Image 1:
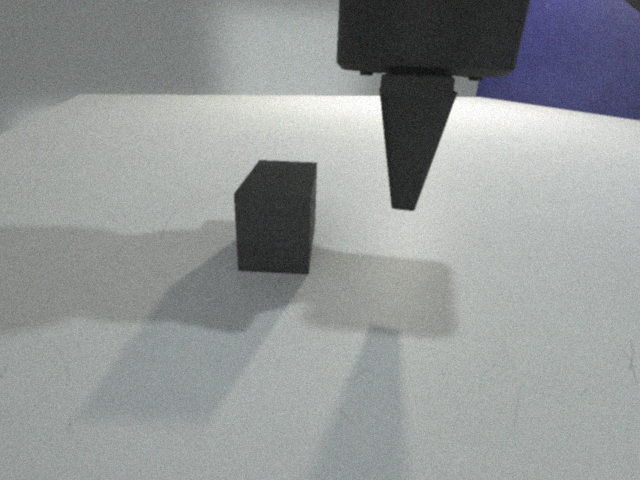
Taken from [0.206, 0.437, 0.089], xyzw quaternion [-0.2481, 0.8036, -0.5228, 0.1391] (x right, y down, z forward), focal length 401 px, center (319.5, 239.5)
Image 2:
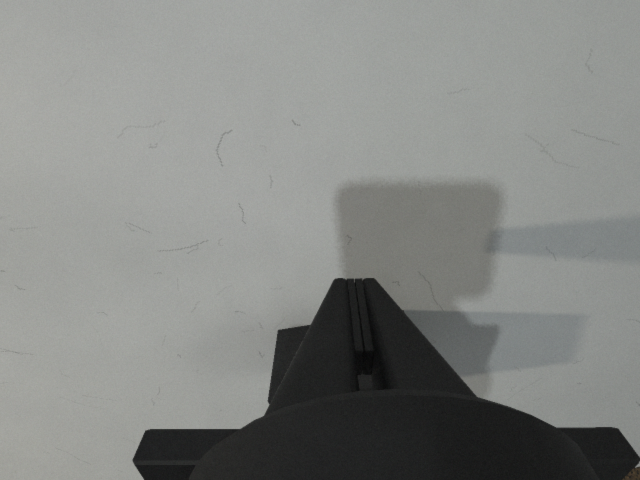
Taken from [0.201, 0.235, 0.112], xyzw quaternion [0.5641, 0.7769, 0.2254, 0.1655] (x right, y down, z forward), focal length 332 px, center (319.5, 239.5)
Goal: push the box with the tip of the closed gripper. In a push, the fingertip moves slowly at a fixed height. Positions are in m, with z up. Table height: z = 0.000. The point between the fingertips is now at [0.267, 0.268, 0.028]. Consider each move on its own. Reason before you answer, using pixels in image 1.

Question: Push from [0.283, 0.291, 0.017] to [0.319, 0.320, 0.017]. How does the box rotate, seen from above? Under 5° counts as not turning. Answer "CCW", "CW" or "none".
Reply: Center of mass: [281, 211]
Path: [347, 236] to [242, 236]
Looking along the push, its line passes 0.027 m left of the center of mass.
Pushing on the left turns it clockwise.
Answer: CW

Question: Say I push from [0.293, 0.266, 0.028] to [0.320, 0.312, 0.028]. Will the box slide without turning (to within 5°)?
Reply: Center of mass: [281, 211]
Path: [355, 193] to [251, 205]
Looking along the push, its line passes 0.014 m left of the center of mass.
Pushing on the left turns it clockwise.
Answer: No

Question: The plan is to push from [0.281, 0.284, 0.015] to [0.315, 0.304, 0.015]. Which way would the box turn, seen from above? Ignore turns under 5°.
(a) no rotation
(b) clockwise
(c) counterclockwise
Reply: Center of mass: [281, 211]
Path: [356, 234] to [271, 230]
Looking along the push, its line passes 0.018 m left of the center of mass.
Pushing on the left turns it clockwise.
Answer: b
